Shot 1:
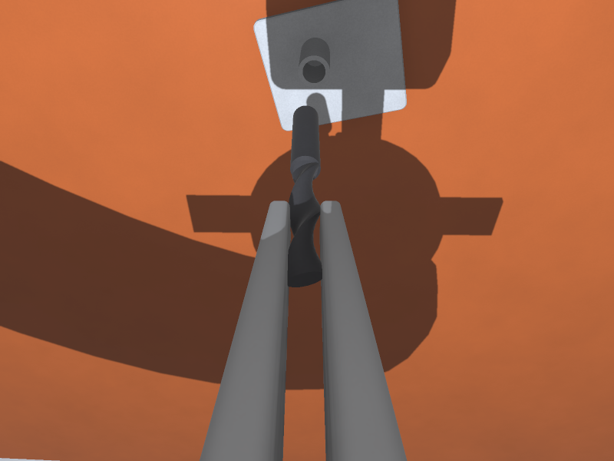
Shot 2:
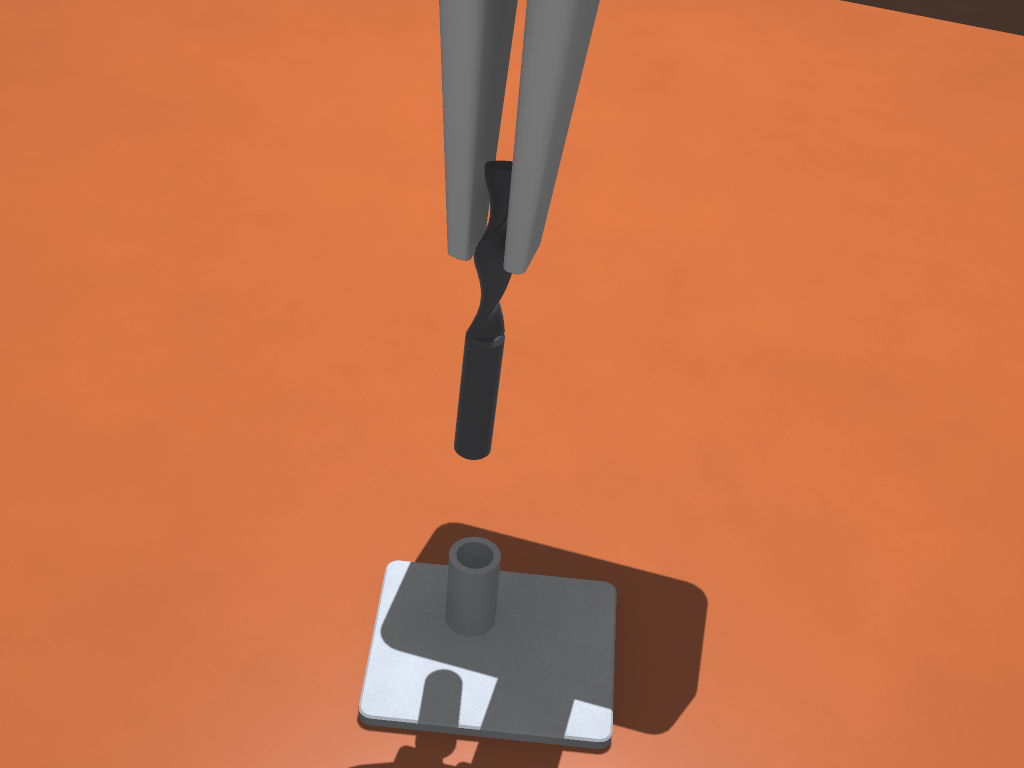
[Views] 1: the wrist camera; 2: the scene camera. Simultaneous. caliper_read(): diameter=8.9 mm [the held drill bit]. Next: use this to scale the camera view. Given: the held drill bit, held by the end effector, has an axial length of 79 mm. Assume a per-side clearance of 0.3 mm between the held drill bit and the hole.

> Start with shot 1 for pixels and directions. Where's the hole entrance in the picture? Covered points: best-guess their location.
(314, 71)
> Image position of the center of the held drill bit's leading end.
(305, 116)
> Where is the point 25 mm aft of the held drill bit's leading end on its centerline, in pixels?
(305, 152)
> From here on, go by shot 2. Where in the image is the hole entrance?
(474, 555)
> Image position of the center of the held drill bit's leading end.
(472, 449)
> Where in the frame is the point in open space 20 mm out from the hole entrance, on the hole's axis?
(479, 498)
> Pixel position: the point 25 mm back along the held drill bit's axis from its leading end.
(481, 369)
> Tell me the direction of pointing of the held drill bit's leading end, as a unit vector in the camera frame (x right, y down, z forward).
[-0.10, 0.76, 0.64]
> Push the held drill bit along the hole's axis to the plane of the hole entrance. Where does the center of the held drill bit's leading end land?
(464, 558)
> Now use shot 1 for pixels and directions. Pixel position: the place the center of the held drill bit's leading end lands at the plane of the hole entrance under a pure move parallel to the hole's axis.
(309, 76)
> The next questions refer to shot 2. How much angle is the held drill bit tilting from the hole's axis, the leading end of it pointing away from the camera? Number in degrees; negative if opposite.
0.5
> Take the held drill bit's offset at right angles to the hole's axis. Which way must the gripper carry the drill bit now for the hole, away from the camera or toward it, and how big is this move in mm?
Away from the camera, 1.5 mm.
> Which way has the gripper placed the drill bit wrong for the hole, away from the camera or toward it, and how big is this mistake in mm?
Toward the camera, 1.5 mm.
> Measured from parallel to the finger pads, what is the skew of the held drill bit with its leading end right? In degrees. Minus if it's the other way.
0.0
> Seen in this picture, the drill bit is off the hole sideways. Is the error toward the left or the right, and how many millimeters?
Toward the left, 2.5 mm
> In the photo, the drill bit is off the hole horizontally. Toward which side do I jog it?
The right side
